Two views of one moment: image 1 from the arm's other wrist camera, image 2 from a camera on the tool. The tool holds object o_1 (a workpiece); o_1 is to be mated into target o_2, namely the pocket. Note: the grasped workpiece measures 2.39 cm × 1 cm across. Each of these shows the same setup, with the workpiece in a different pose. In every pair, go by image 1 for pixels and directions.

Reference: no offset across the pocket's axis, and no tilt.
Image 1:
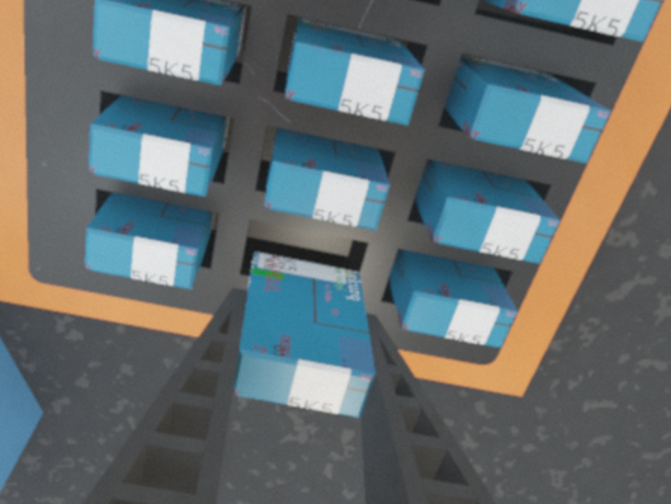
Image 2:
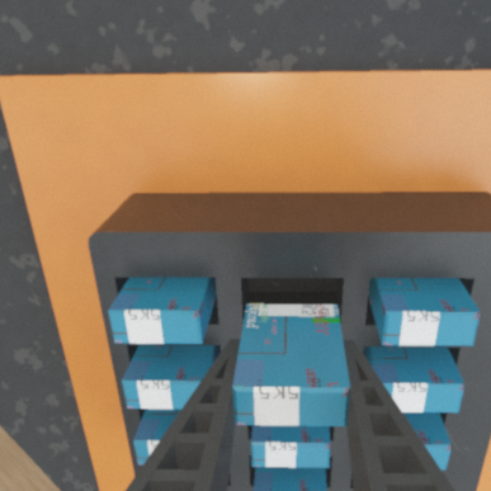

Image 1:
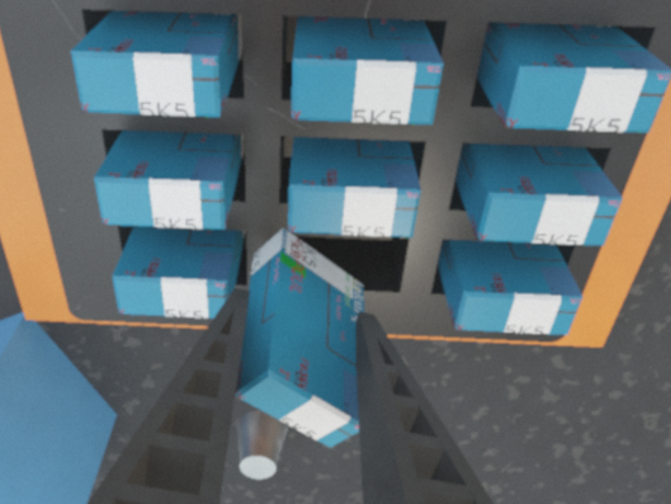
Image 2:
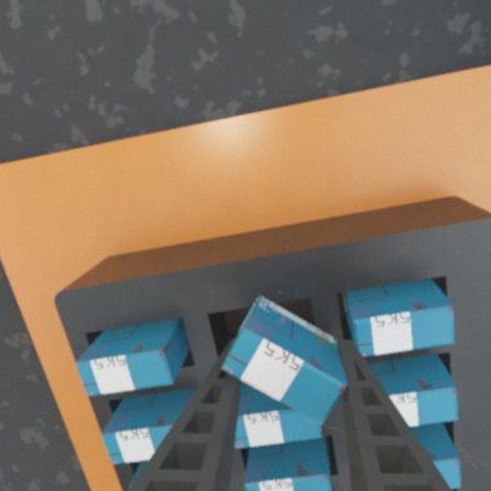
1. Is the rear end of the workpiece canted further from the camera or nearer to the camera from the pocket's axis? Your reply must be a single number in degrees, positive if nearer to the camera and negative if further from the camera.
-7.6
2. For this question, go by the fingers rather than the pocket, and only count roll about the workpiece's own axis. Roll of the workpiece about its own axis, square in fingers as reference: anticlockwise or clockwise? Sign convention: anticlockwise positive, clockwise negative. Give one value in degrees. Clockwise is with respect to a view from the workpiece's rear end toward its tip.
-29.8
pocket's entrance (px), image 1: (341,263)

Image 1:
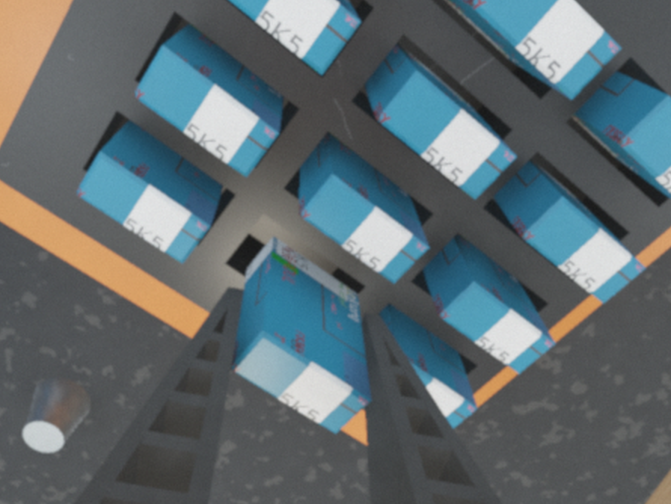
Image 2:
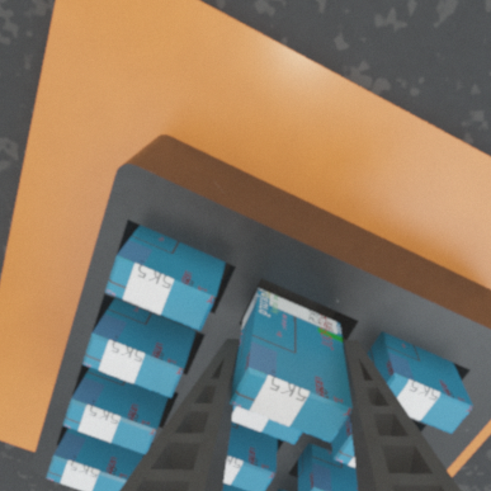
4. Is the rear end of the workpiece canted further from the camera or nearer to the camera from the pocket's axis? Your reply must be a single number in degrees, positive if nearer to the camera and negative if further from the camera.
-0.1
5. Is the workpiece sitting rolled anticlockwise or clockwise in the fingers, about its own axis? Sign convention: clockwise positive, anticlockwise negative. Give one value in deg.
25.4
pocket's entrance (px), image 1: (295,275)

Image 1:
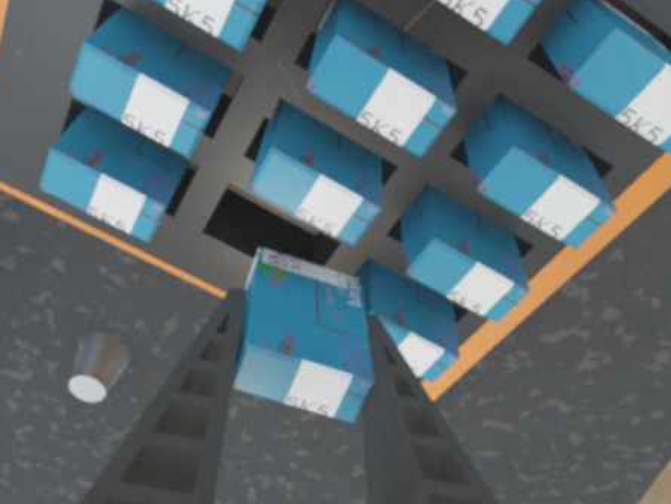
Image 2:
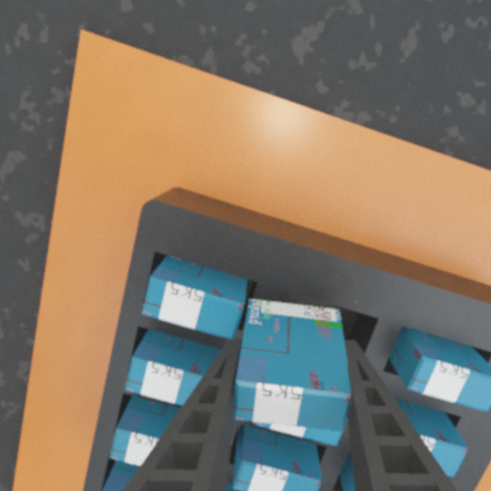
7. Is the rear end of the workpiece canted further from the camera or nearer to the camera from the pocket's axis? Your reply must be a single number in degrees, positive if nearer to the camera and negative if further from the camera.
9.3
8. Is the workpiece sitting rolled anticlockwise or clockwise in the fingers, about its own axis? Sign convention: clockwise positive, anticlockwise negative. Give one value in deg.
7.3
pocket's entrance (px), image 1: (271,237)
